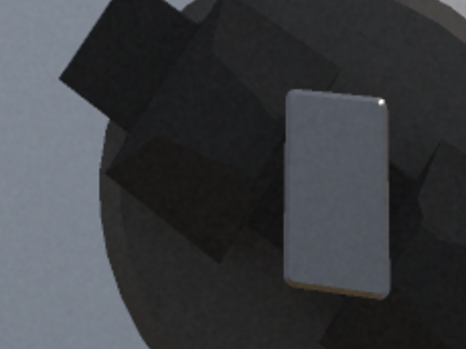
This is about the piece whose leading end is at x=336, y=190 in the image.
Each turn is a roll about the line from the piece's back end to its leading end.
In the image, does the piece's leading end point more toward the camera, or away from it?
Toward
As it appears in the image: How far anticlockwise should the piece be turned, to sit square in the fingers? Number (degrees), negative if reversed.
-31
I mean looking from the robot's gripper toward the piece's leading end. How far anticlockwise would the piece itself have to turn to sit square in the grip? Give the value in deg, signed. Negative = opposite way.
31
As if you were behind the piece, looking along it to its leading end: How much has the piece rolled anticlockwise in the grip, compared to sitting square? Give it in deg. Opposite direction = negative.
-31
